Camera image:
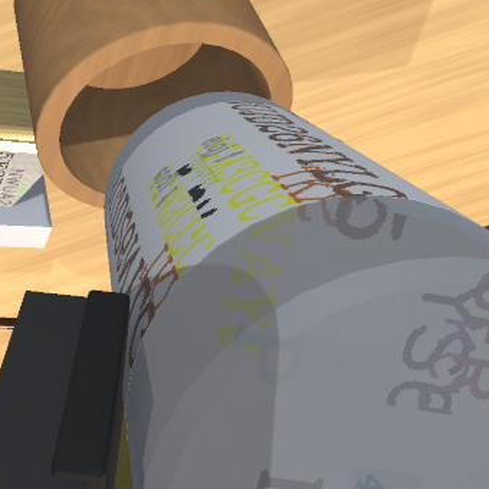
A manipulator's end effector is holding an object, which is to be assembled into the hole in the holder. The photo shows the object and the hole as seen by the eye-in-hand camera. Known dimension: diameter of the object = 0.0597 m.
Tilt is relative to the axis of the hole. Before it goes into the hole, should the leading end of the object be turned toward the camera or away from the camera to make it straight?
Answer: toward
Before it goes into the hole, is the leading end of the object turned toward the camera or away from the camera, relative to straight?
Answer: away
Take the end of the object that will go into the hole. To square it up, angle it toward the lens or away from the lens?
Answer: Toward the lens
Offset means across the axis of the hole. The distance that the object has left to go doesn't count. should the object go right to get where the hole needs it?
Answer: no
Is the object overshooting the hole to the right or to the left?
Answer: right
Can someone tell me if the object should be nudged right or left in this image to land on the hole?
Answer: It should be nudged left.
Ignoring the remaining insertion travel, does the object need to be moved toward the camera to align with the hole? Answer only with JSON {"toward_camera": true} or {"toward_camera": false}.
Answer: {"toward_camera": true}
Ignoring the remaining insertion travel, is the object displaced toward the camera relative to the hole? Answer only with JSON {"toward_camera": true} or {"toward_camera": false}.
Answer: {"toward_camera": false}
